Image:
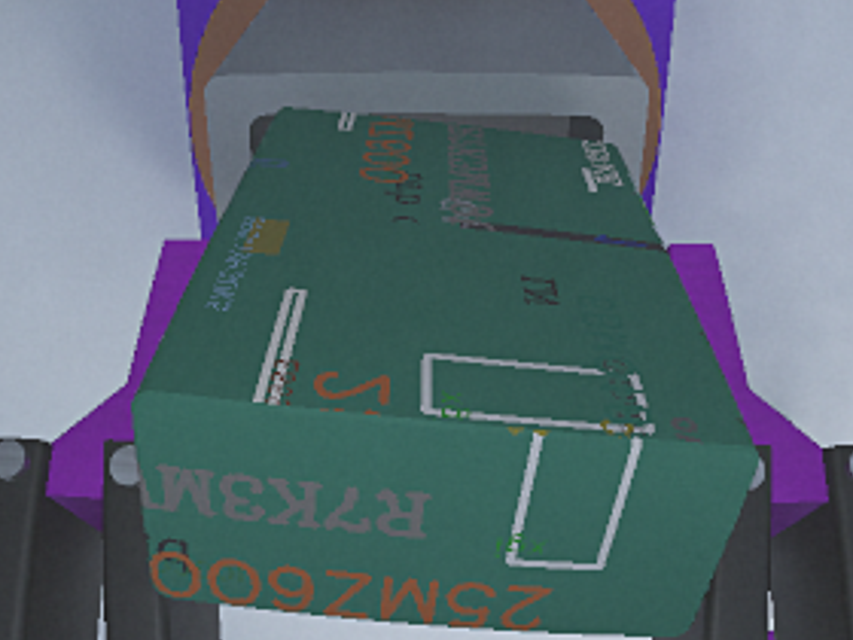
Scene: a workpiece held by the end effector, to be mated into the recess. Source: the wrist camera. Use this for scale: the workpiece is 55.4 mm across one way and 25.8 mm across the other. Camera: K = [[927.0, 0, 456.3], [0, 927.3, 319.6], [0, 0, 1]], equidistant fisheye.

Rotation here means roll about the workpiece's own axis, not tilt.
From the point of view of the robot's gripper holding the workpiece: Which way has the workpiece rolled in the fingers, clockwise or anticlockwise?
clockwise
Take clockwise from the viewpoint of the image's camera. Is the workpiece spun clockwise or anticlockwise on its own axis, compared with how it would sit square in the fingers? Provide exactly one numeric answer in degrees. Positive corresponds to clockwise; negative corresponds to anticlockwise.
6
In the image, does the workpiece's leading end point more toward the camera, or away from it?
away
